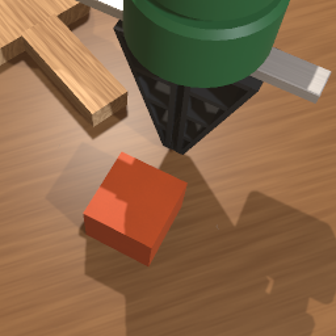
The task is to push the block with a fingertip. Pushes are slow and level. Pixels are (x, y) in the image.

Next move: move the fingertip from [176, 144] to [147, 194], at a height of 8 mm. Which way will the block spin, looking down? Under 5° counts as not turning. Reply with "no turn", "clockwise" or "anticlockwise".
no turn

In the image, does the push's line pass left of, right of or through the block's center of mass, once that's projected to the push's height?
Through it

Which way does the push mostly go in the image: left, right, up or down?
down
